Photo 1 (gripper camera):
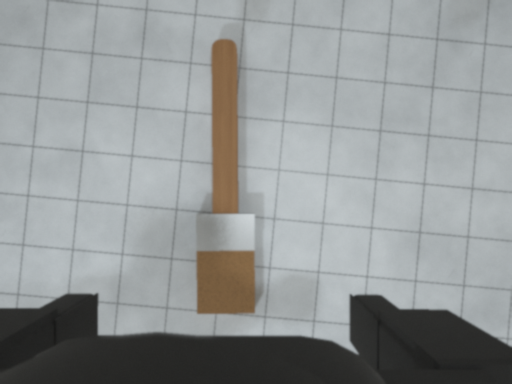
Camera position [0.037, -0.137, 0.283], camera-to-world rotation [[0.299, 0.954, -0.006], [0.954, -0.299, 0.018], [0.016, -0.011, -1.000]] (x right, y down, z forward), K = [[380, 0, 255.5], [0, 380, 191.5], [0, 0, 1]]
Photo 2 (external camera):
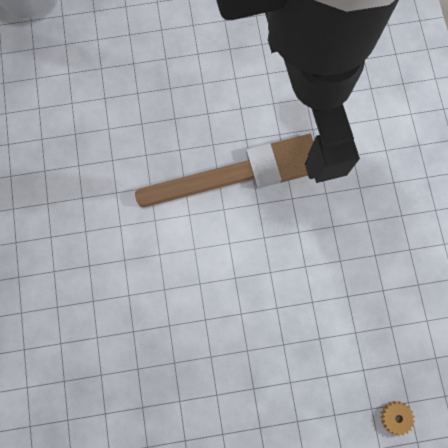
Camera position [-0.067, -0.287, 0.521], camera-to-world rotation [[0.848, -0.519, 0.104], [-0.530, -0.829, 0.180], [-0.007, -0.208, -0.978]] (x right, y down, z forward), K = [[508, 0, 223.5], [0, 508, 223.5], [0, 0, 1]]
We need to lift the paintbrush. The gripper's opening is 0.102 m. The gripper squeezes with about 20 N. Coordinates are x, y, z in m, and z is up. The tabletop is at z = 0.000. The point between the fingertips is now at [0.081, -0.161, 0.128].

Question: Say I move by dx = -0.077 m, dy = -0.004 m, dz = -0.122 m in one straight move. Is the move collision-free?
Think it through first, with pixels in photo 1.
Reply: Path of the gripper's tip: [224, 316] to [199, 164]
Height above the table: 0.128 m to 0.006 m
Nothing is in the way.
Answer: Yes

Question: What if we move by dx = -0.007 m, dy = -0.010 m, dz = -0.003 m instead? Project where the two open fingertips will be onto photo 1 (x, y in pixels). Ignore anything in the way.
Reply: [72, 304] and [319, 305]

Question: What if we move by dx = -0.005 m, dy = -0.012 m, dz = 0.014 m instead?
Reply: [45, 325] and [323, 325]

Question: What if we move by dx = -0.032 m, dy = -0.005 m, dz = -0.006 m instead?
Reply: [70, 243] and [312, 245]

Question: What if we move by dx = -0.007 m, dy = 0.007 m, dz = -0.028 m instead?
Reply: [132, 280] and [344, 281]

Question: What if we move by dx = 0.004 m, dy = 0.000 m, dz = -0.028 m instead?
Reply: [123, 304] and [336, 305]

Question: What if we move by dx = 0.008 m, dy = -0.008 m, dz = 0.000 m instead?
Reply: [85, 340] and [336, 341]

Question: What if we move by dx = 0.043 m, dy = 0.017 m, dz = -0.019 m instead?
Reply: [178, 381] and [400, 381]
